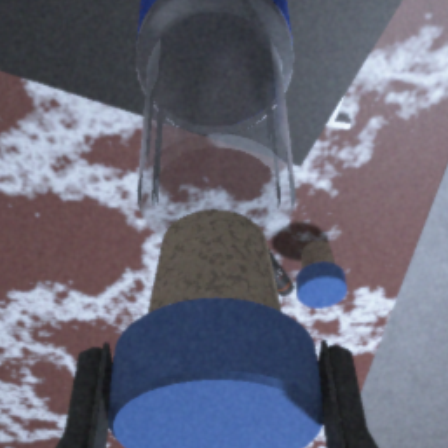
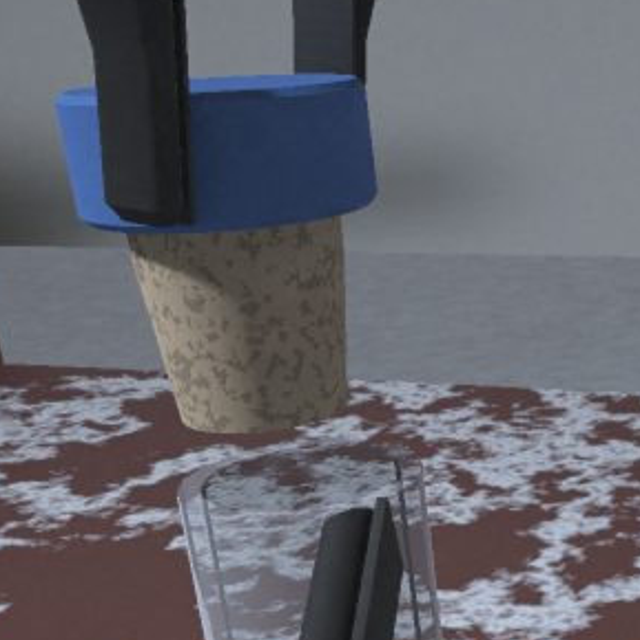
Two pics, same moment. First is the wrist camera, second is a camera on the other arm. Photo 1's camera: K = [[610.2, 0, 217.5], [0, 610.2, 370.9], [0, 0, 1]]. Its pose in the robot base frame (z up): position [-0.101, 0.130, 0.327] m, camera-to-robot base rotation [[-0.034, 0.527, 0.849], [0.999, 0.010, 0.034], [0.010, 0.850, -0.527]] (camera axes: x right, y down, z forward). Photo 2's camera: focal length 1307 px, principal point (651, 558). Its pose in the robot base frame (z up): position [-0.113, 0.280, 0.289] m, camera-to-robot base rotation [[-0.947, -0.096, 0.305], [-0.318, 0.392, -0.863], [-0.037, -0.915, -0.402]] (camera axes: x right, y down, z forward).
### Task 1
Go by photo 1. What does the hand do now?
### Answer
Shift the held stopper 0.5 mm to the right and 4.4 mm nearer to the camera. Then slide it straight in.
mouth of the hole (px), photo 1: (216, 201)
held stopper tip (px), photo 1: (214, 249)
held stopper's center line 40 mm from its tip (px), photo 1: (215, 419)
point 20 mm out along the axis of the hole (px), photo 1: (217, 273)
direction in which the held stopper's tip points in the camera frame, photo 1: [-0.01, -0.85, 0.53]
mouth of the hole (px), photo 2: (302, 476)
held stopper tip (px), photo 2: (265, 408)
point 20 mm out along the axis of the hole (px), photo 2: (280, 336)
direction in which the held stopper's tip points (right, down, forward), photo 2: [0.04, 0.91, 0.40]
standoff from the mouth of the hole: 9.5 mm
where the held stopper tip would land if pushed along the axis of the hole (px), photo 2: (276, 473)
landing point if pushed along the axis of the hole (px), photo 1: (214, 216)
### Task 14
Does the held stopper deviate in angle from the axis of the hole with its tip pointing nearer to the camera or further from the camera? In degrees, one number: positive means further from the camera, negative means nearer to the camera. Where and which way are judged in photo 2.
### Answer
0
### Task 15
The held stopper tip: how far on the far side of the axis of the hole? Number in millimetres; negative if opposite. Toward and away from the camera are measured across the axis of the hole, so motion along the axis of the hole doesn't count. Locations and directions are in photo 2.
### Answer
2.9
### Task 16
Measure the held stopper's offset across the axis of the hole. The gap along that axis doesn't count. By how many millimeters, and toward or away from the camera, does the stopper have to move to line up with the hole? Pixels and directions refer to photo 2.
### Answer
2.9 mm toward the camera.
